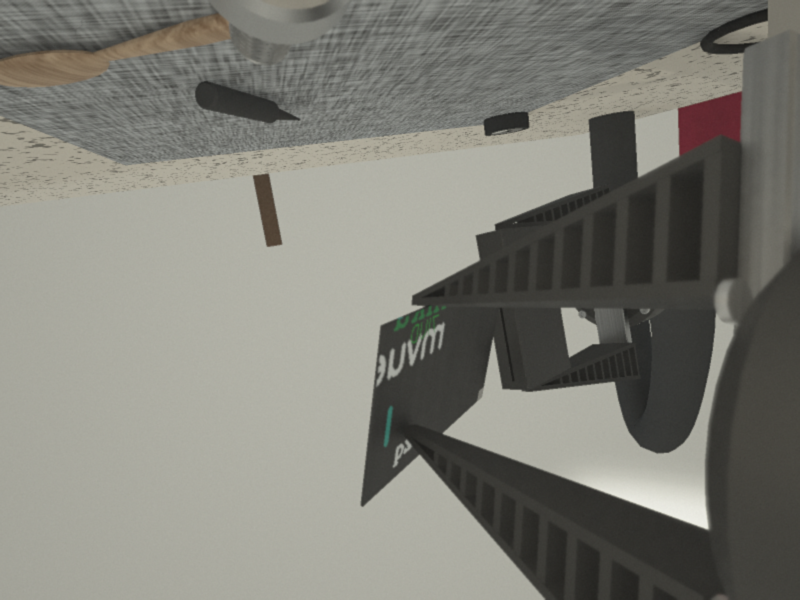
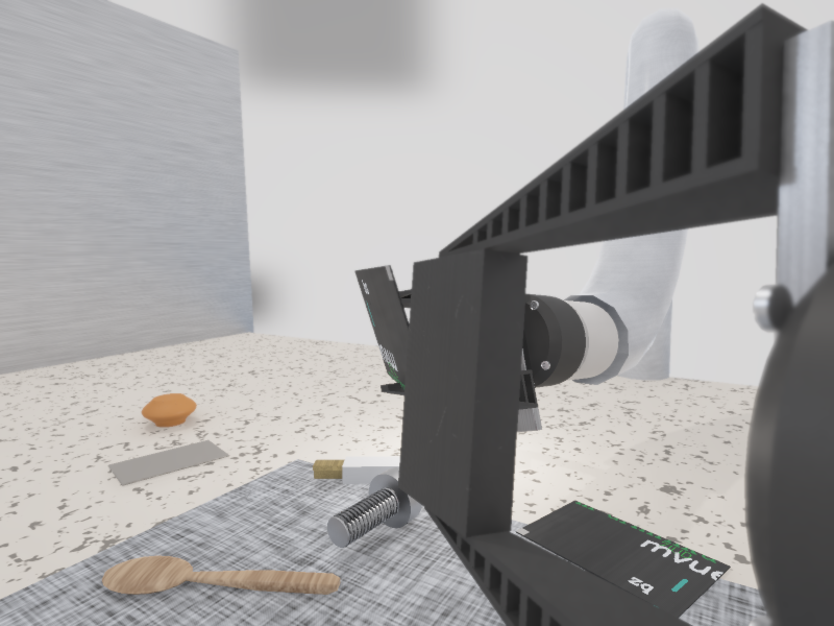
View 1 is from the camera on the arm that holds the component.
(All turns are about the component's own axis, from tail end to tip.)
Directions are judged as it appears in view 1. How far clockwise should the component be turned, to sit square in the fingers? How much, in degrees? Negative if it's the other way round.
-13
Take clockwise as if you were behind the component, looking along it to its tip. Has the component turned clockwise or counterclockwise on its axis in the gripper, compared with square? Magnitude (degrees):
clockwise, 13 deg
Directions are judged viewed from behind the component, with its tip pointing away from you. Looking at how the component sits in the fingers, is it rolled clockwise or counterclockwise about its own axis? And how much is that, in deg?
clockwise, 13 deg
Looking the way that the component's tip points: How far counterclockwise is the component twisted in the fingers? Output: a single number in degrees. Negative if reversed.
-13
